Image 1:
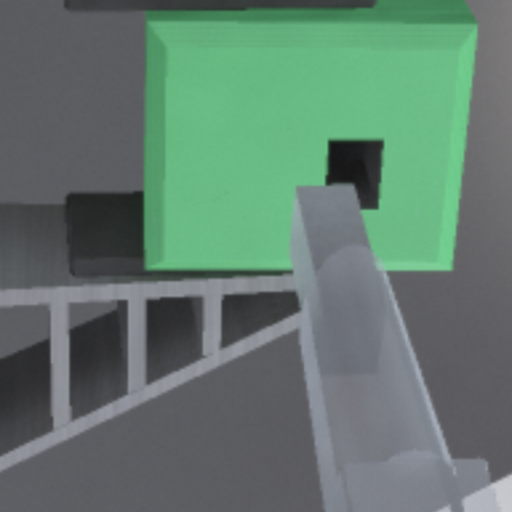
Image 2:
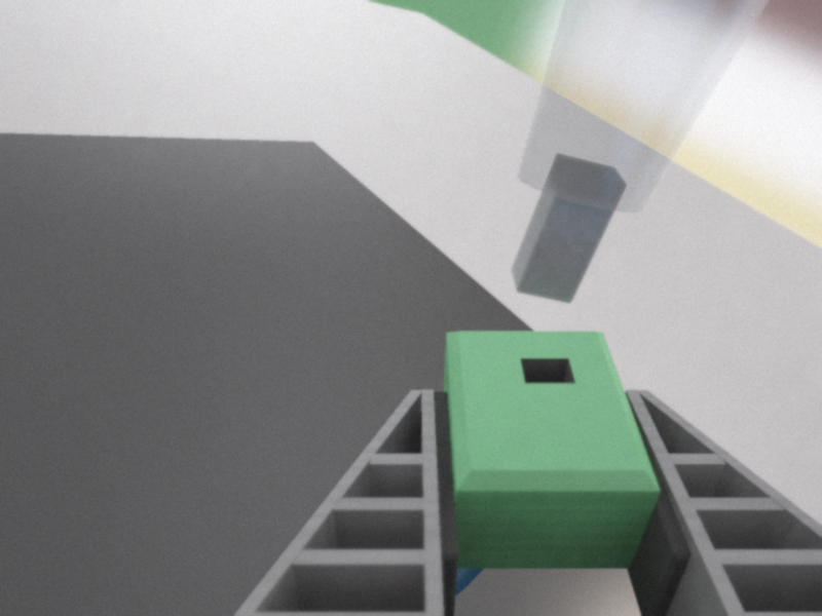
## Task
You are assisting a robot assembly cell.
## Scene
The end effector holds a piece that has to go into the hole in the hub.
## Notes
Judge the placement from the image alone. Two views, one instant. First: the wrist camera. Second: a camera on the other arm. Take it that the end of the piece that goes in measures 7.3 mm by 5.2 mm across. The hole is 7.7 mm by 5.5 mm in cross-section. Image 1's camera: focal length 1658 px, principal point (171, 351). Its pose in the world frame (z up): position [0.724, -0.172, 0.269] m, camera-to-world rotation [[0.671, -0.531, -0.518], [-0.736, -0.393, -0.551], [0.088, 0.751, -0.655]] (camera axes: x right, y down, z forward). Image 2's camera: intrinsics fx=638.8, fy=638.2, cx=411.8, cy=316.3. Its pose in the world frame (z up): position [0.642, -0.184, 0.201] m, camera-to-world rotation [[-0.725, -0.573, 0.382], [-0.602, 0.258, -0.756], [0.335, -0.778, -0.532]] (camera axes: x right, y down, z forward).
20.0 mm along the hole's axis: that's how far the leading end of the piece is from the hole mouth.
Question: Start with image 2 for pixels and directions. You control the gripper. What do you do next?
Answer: Swing the piece's tail end 12.5 deg left and 7.7 deg closer to the camera, pivoting on its tip. Move the piece 2.9 mm right and 6.5 mm farther from the camera. Then guide it straight in.

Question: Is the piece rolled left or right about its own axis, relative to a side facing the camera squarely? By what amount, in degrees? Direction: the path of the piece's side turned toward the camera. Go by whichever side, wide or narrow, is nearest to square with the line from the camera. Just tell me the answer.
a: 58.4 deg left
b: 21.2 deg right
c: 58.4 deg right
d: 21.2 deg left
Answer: b
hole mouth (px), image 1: (353, 174)
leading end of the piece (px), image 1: (320, 216)
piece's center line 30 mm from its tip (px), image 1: (379, 465)
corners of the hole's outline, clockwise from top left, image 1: (328, 138), (384, 139), (378, 209), (323, 209)
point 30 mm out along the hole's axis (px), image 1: (393, 314)
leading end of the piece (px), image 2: (539, 287)
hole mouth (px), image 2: (547, 370)
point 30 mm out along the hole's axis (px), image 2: (579, 196)
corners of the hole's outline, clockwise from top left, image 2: (520, 358), (568, 358), (575, 383), (525, 383)
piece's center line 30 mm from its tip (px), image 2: (643, 46)
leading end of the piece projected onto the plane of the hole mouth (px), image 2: (522, 396)
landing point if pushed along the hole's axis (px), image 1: (301, 132)
